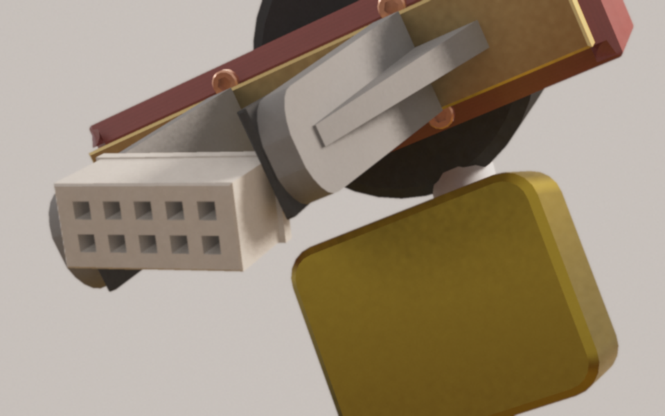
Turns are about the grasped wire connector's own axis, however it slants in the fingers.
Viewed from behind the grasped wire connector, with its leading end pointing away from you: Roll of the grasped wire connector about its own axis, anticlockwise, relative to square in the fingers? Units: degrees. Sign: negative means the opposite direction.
20
